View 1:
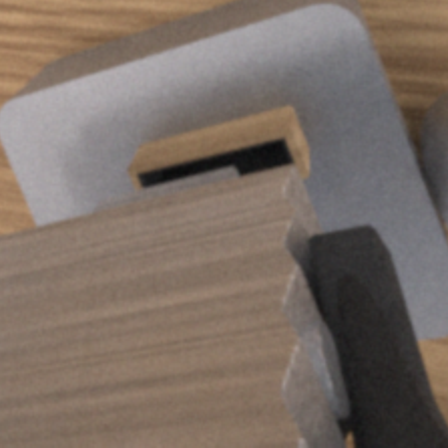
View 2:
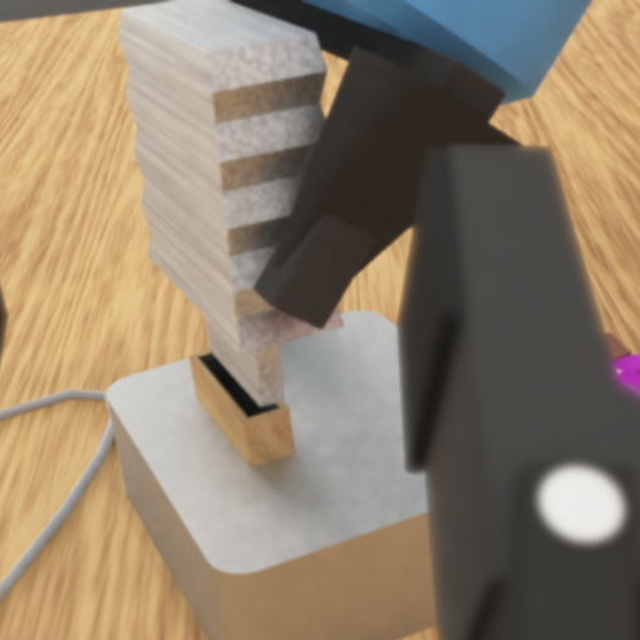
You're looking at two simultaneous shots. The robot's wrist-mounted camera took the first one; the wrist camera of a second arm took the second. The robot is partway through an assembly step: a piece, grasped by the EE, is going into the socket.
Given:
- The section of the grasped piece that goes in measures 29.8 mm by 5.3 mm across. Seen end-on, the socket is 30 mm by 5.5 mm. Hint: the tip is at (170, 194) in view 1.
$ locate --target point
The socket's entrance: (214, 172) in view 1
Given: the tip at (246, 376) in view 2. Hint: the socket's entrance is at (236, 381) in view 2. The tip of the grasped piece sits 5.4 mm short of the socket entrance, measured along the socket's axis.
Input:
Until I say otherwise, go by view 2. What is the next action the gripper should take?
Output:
Shift the piece 2.3 mm to the left and 8.1 mm away from the viewer. Then guide it straight in.
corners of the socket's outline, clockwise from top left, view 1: (142, 177), (281, 142), (291, 168), (151, 200)
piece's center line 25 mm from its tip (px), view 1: (146, 276)
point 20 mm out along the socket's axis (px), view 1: (198, 227)
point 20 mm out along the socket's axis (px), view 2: (224, 300)
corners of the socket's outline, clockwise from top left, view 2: (202, 357), (224, 350), (274, 407), (250, 414)
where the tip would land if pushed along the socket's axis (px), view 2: (249, 398)
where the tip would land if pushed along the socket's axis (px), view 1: (175, 180)

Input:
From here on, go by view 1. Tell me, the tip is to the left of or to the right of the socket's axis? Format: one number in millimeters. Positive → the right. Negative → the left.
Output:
-6.8

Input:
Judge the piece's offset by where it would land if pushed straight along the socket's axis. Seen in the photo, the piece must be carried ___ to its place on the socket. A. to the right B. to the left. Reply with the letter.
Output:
A
